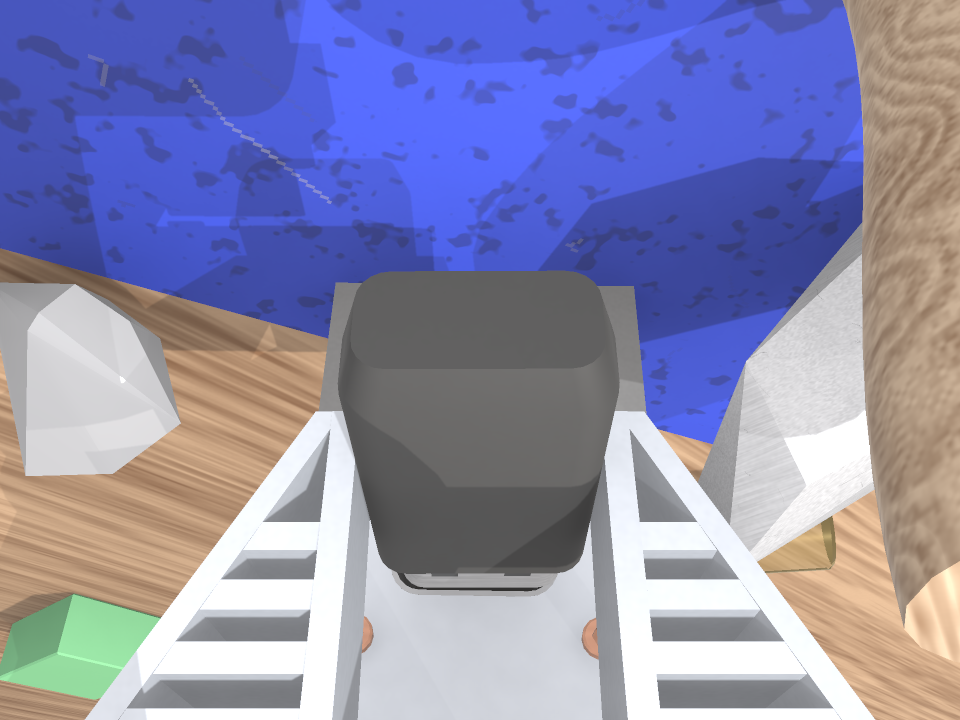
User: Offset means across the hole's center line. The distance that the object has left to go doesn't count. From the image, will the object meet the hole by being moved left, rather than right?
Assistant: Yes
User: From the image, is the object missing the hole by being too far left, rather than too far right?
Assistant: No
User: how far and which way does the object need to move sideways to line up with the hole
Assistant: 0.9 mm left
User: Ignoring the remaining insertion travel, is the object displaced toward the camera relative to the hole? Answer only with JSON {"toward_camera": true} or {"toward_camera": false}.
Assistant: {"toward_camera": true}
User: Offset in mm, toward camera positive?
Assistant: 1.1 mm
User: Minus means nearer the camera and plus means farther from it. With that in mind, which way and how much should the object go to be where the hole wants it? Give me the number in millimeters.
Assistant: +1.1 mm
